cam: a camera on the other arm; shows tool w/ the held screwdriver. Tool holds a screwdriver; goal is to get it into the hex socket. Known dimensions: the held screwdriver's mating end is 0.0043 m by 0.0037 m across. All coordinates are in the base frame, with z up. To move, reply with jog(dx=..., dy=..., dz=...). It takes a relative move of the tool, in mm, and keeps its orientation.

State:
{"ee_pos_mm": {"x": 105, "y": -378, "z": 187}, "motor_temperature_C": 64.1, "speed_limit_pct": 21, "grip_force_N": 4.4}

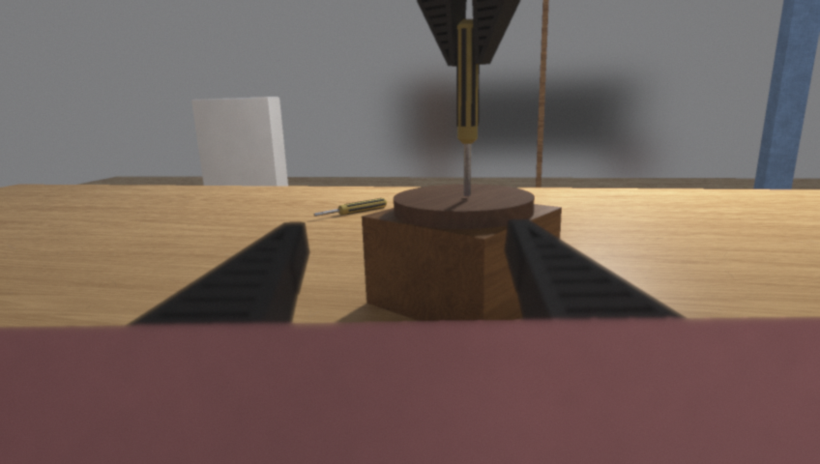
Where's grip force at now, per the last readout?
4.4 N

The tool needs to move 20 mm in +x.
jog(dx=20, dy=0, dz=0)
